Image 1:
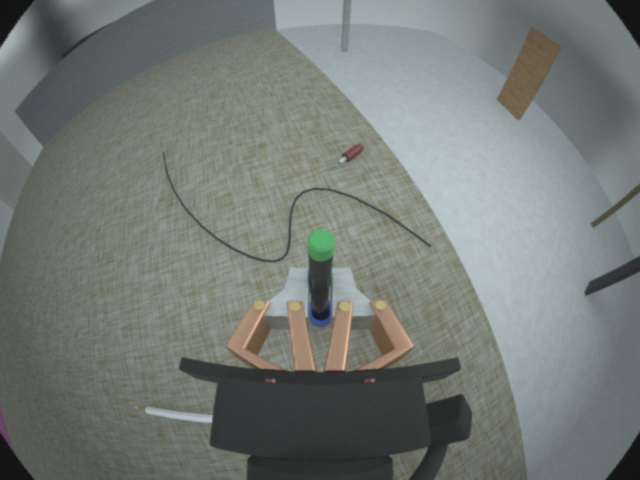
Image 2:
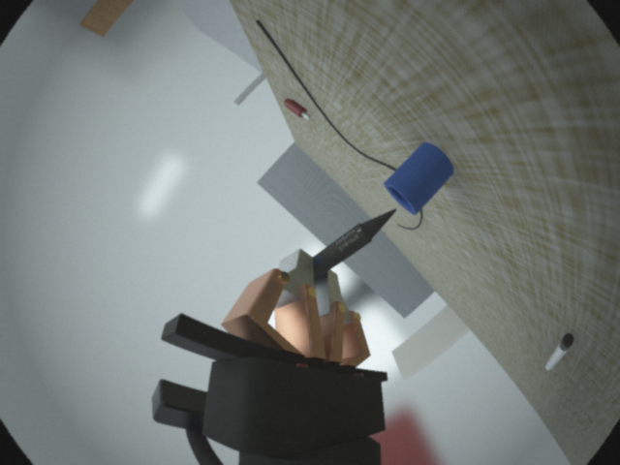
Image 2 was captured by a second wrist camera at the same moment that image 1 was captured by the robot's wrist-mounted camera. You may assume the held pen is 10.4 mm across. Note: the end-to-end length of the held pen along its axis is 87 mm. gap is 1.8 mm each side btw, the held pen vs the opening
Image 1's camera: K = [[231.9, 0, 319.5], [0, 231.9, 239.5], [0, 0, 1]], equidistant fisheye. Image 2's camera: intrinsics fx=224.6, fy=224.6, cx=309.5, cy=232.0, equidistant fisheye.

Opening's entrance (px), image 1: [320, 311]
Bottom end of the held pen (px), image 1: [318, 312]
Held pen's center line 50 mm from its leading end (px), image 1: [319, 282]
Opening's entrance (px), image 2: [399, 198]
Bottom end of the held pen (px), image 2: [396, 209]
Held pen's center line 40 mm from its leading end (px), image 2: [328, 258]
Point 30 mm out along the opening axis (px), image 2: [353, 244]
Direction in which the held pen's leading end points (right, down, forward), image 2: [0.74, -0.58, -0.35]
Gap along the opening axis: 4.8 mm
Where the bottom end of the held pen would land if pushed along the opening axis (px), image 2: [403, 202]
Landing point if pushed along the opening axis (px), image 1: [318, 313]

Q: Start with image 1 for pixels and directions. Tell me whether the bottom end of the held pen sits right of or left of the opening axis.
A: Left

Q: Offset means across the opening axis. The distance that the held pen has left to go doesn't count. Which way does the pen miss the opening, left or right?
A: left

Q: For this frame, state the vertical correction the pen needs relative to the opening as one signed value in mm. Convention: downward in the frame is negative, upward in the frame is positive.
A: +1.8 mm

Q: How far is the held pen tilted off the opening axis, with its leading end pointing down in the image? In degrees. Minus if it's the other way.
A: +12

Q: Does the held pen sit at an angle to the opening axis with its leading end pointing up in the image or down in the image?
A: Down

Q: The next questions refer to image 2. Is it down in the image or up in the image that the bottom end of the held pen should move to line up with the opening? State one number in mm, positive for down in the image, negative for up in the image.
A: -2.2
